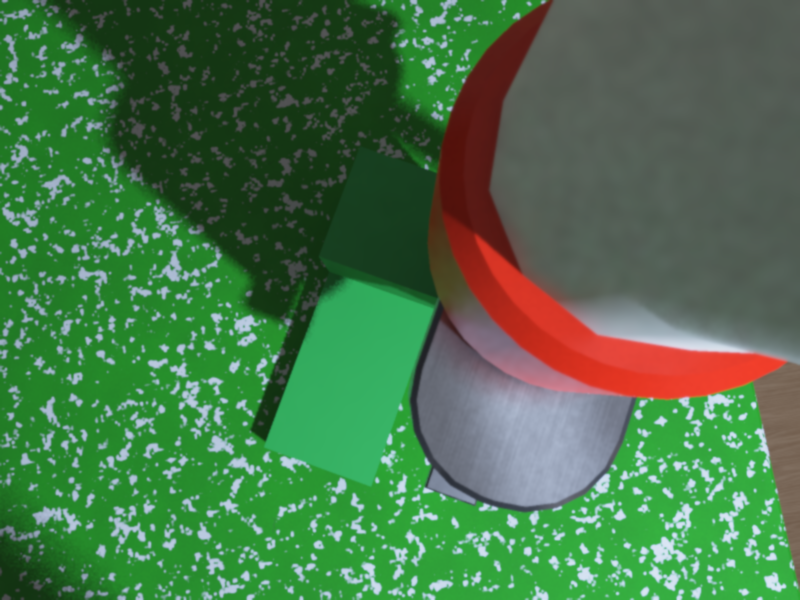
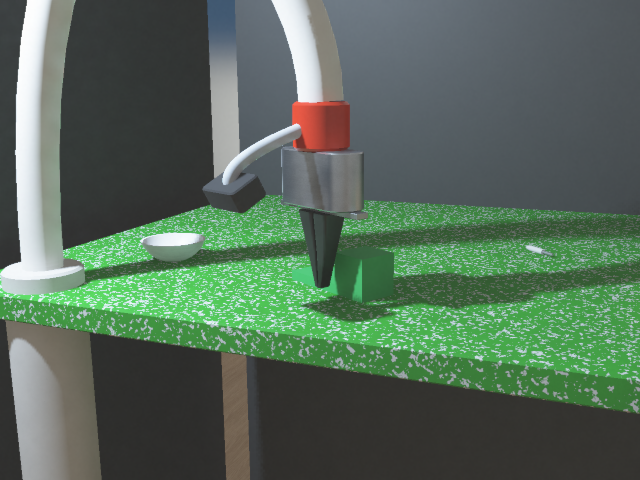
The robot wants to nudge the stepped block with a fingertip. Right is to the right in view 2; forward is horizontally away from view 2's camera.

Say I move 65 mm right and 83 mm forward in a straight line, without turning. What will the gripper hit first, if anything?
The stepped block
